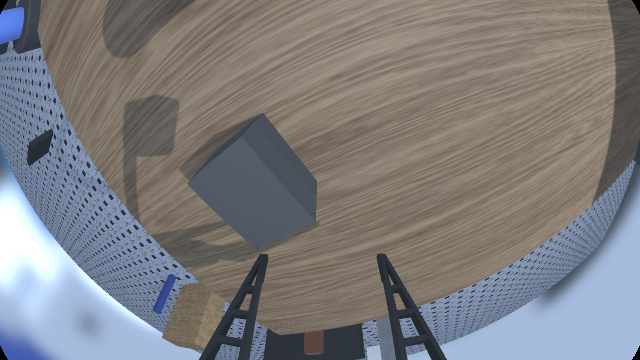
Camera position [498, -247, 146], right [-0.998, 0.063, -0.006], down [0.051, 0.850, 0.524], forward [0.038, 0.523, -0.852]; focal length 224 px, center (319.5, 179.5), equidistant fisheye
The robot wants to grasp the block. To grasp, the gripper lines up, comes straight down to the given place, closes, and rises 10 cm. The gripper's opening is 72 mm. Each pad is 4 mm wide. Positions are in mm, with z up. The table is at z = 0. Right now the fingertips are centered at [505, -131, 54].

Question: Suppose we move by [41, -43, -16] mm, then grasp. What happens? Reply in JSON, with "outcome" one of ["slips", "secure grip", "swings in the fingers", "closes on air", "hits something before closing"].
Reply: {"outcome": "secure grip"}

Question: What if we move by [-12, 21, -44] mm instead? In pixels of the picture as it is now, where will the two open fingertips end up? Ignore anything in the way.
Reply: [296, 232] and [379, 231]

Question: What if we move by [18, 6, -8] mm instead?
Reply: [248, 251] and [349, 253]

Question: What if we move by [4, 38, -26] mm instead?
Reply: [278, 260] and [362, 260]

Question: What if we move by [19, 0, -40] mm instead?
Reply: [254, 217] and [344, 218]

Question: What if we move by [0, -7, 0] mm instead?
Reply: [265, 248] and [378, 248]

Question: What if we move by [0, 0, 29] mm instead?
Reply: [260, 293] and [384, 293]

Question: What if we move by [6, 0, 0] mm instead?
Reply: [260, 255] and [368, 256]
